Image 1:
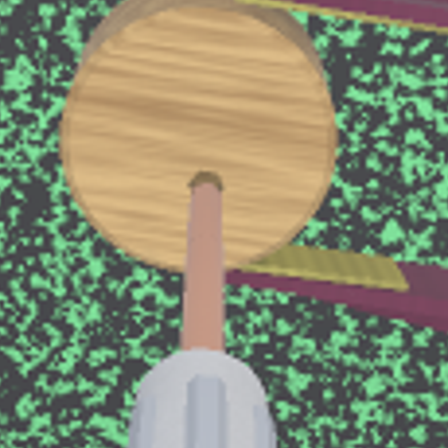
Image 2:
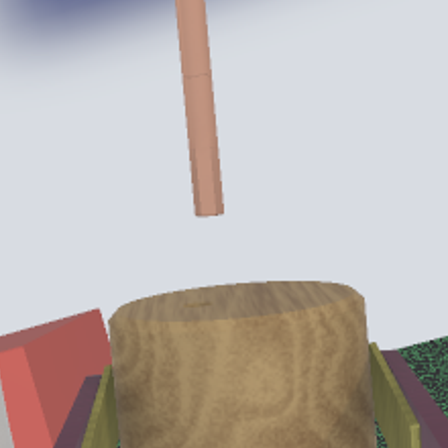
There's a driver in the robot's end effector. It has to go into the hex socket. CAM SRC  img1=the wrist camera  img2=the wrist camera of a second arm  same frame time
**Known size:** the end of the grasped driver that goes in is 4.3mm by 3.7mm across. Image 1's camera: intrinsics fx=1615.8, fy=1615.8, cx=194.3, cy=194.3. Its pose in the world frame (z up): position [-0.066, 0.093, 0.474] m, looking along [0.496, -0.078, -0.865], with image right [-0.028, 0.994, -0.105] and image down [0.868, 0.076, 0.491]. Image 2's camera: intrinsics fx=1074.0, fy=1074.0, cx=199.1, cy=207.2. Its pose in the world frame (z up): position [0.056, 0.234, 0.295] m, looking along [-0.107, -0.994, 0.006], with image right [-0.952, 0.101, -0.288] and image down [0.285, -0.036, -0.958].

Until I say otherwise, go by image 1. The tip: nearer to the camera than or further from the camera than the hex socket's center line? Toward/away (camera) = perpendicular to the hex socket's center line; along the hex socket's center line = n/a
nearer

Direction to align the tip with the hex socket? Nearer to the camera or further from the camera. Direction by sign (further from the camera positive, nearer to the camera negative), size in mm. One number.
2.9
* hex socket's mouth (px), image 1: [206, 186]
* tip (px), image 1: [205, 197]
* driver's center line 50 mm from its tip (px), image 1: [202, 359]
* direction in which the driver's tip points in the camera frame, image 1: [0.01, -0.32, 0.95]
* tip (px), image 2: [209, 215]
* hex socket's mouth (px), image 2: [198, 304]
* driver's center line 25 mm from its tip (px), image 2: [194, 44]
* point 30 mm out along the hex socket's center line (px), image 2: [179, 100]
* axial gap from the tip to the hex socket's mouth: 12.8 mm
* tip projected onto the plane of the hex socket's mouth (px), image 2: [217, 302]
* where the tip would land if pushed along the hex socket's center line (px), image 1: [206, 166]
